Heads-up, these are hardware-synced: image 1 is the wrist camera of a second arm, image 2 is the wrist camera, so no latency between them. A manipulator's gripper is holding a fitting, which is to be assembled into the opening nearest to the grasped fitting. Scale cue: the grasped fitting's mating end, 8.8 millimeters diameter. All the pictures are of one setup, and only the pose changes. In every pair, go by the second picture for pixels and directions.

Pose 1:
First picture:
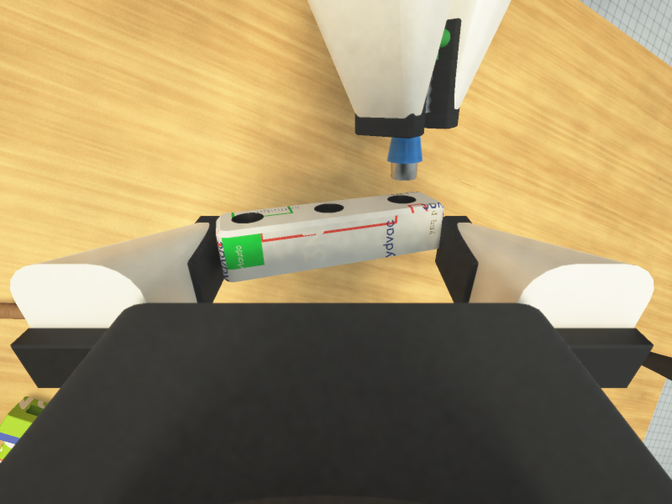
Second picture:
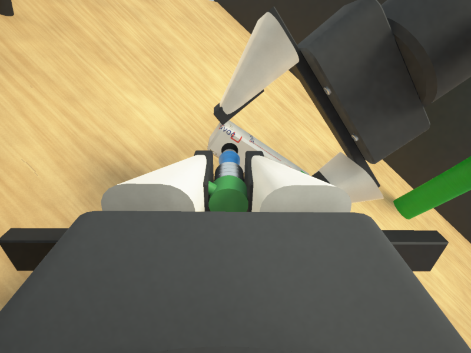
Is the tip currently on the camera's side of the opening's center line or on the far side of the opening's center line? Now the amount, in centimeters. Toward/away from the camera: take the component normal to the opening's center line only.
0.0 cm

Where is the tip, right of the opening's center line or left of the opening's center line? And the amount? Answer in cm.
0.0 cm

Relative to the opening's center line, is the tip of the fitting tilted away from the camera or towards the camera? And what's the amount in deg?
0°

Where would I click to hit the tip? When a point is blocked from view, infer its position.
x=229, y=155

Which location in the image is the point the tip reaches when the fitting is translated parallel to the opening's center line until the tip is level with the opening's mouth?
x=229, y=150

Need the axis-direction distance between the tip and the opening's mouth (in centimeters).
0.8 cm

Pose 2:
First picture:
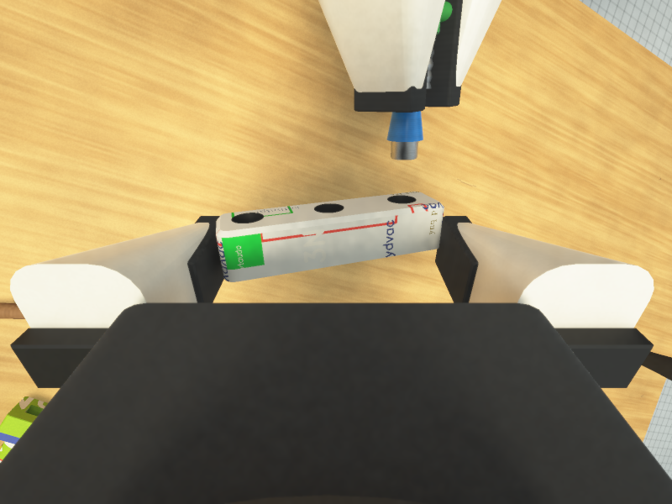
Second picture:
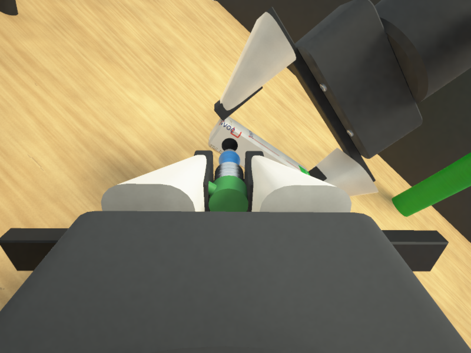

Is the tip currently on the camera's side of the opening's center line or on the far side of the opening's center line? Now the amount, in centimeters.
0.0 cm

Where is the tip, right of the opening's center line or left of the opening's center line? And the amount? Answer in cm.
0.0 cm

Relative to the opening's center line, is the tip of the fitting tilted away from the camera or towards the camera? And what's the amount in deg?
0°

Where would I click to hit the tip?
x=229, y=155

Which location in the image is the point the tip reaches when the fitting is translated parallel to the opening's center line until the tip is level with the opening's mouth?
x=229, y=145

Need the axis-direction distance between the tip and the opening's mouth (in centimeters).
1.4 cm
